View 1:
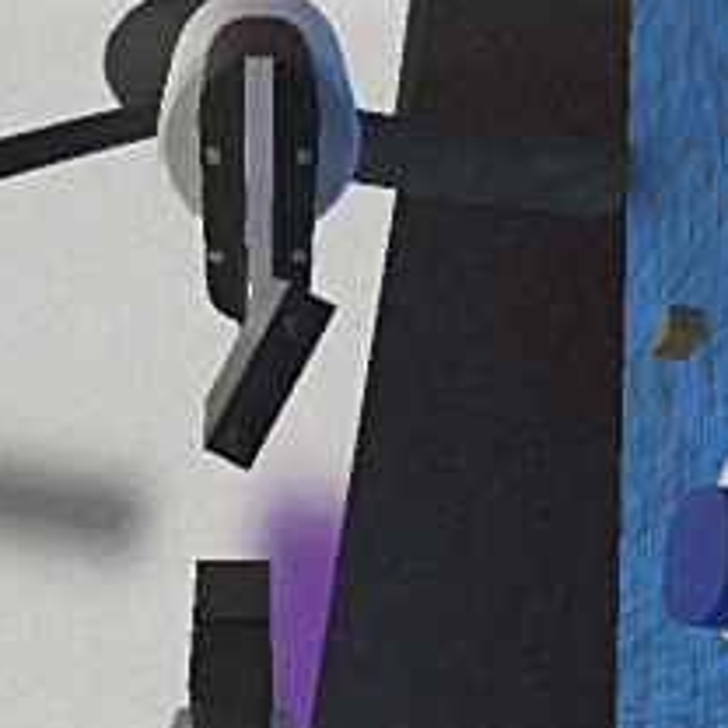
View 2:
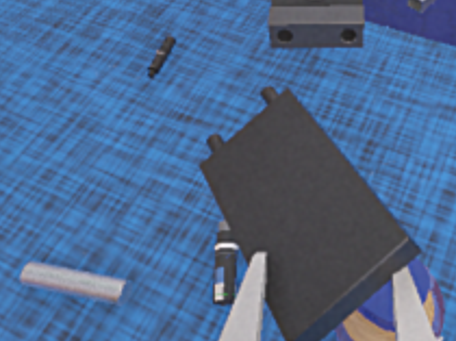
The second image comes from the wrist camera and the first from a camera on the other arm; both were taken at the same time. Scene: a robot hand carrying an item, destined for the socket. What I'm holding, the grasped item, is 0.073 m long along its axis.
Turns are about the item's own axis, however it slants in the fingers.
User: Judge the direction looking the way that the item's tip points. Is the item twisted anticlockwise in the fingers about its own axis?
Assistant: yes
